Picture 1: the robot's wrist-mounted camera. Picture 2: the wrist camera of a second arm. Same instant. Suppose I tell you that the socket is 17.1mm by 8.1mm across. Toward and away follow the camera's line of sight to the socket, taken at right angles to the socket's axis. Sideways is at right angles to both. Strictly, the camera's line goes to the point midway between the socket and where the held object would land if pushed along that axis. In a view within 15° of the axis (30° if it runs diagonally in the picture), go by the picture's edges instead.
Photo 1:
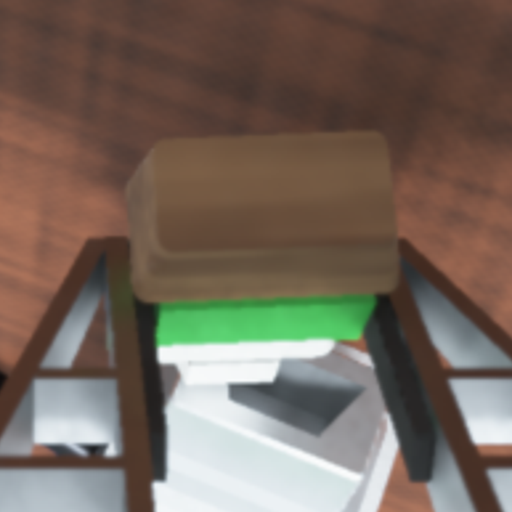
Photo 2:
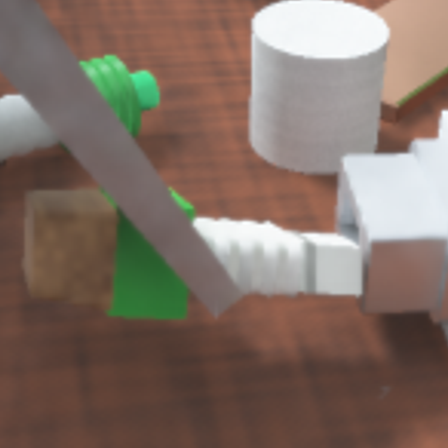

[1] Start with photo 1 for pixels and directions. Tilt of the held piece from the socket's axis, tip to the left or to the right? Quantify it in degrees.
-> 2 degrees right
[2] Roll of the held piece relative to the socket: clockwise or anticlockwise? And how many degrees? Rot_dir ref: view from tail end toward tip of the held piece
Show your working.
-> Across its tip, its midline runs from (166, 358) to (287, 353)
Matched to the socket, that would run from (169, 334) to (284, 378)
So it's rolled about 25° anticlockwise
Final answer: 25 degrees anticlockwise
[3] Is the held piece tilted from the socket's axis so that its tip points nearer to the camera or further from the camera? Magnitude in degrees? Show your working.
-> If it were straight, the held piece would be seen about 29° from end-on
It's seen about 20° from end-on
Its tail end leans 29 - 20 = 9° nearer to the camera, so its tip points further from the camera
Final answer: 9 degrees further
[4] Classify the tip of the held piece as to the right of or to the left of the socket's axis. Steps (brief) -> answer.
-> Tip at (226, 356), socket at (284, 388)
Gap along the axis ≈ 1.5 mm
Pushed straight in, it lands at (224, 362)
Its miss has a component of 66.1 px to the left
Scale that way ≈ 9.07 px/mm
Offset = 66.1 / 9.07 = 7.3 mm
Final answer: left
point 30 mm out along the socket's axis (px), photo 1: (352, 256)
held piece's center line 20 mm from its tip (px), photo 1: (245, 292)
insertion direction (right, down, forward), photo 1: [-0.11, 0.48, 0.87]
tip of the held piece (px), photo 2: (349, 263)
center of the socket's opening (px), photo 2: (350, 233)
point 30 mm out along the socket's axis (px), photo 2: (149, 241)
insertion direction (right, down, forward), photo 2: [0.98, -0.06, 0.16]
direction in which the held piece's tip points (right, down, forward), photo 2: [0.95, 0.02, 0.31]
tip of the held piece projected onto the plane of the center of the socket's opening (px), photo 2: (359, 262)
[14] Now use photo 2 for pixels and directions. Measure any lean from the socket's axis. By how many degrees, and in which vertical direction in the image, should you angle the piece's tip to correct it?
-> 6° up
